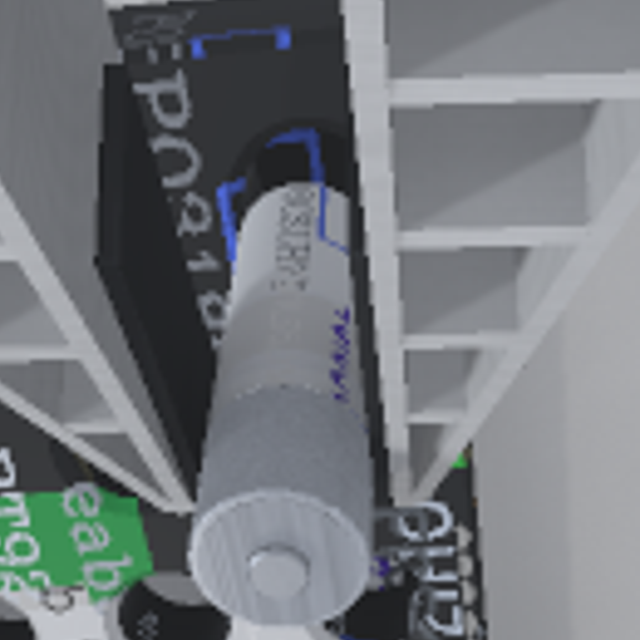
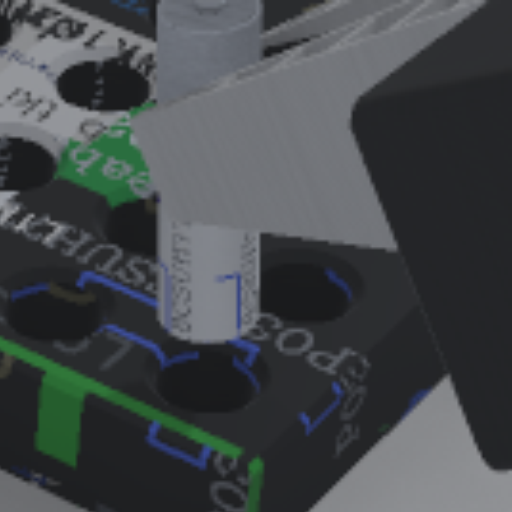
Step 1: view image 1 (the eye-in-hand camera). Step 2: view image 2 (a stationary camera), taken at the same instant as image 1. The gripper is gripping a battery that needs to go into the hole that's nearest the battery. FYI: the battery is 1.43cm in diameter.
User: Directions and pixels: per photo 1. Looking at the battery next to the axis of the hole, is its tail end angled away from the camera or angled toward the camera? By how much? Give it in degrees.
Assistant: Away, 7.0°
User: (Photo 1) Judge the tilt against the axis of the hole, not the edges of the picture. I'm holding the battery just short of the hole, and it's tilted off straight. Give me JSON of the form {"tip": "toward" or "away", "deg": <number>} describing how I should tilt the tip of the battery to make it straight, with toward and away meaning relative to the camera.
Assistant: {"tip": "away", "deg": 7.0}
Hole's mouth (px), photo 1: (312, 207)
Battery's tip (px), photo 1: (308, 248)
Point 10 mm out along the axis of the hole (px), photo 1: (307, 241)
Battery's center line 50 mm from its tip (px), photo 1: (279, 566)
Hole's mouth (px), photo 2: (206, 373)
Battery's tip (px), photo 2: (208, 317)
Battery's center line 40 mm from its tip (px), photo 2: (209, 71)
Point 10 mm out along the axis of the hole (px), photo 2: (213, 318)
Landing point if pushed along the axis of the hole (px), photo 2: (202, 370)
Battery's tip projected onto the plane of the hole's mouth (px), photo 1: (312, 215)
